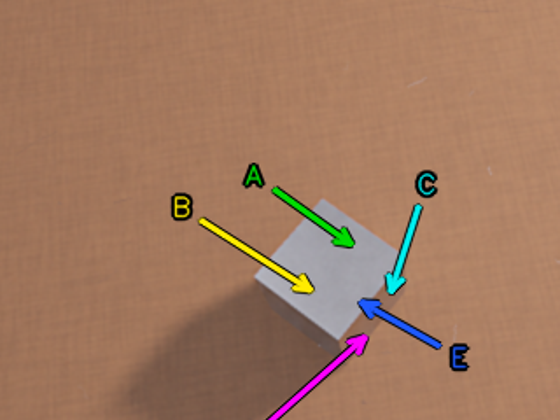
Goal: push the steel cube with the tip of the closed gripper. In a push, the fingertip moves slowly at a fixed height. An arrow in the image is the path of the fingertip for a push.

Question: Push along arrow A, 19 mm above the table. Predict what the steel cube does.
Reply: It slides, and turns clockwise by about 40° (seen from above).

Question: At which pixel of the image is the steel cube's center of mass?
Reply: [334, 284]

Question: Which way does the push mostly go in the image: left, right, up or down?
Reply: right
